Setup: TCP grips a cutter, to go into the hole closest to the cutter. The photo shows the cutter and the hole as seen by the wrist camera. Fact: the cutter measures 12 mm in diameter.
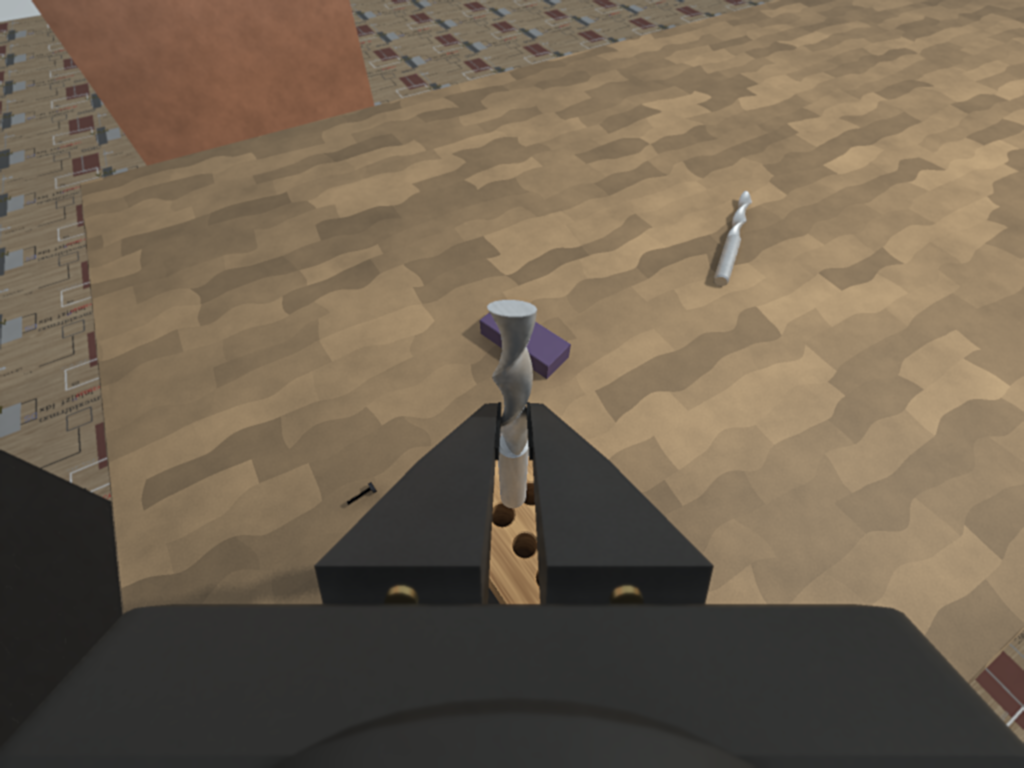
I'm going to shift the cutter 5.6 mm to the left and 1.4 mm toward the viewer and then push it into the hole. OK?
Yes. It's already straight, so go ahead.
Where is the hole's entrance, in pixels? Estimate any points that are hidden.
[502, 514]
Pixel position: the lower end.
[513, 496]
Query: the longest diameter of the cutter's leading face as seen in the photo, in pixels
20 px
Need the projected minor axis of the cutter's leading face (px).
19 px
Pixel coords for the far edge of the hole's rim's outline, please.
[501, 502]
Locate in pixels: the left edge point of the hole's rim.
[490, 515]
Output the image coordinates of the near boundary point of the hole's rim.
[502, 526]
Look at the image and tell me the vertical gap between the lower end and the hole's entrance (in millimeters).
21.7 mm
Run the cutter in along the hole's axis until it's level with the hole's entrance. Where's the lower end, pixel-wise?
[513, 511]
